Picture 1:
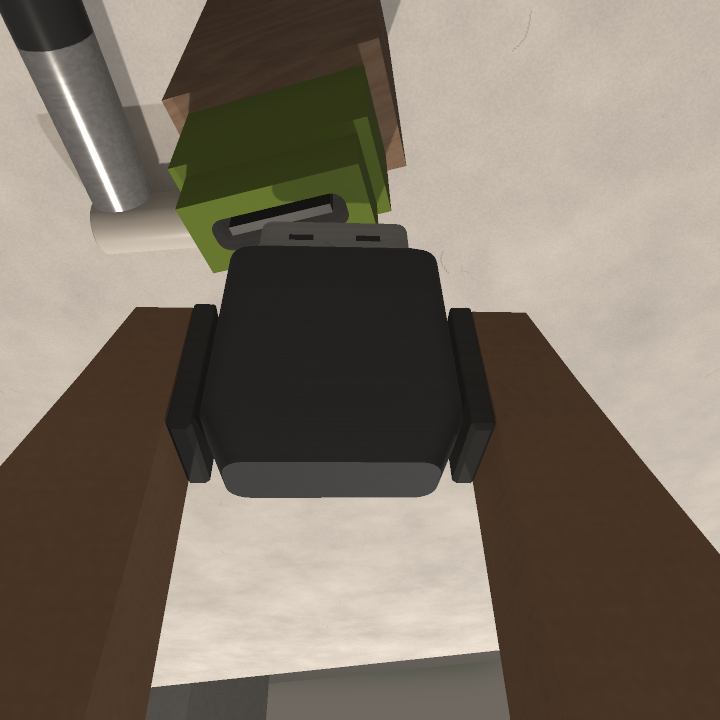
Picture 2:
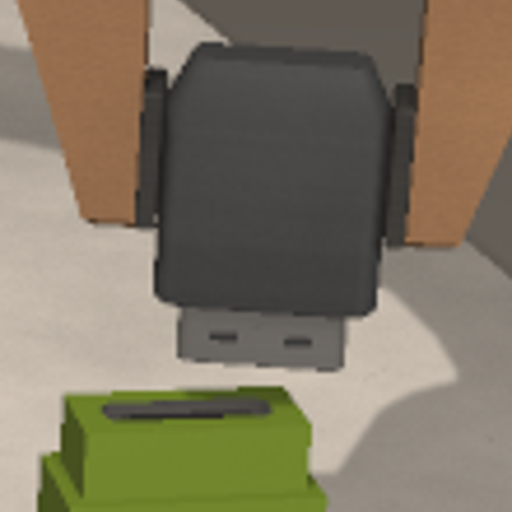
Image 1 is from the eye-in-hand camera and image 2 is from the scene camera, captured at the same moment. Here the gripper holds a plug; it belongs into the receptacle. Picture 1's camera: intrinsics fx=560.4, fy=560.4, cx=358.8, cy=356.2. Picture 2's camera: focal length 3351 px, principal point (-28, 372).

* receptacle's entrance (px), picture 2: (186, 409)

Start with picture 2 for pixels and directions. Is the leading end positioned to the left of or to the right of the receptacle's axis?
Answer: right

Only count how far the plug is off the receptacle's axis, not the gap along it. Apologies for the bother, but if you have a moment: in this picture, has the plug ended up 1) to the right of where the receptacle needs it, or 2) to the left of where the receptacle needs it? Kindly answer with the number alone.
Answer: 1

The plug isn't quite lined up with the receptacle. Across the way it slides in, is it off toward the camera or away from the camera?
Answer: away

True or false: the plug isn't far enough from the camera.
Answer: False

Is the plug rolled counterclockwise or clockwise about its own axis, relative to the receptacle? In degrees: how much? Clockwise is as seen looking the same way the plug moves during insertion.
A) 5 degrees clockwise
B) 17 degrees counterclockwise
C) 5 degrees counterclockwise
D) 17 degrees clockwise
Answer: D

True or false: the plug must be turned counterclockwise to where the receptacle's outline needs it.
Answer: True
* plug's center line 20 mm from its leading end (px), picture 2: (271, 201)
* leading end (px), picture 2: (259, 359)
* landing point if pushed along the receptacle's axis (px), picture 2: (256, 407)
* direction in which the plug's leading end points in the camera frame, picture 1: [-0.02, -0.76, 0.65]
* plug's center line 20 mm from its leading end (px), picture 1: (333, 342)
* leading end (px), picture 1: (334, 236)
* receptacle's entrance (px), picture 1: (279, 223)
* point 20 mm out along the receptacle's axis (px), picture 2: (197, 252)
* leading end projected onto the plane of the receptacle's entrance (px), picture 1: (335, 210)
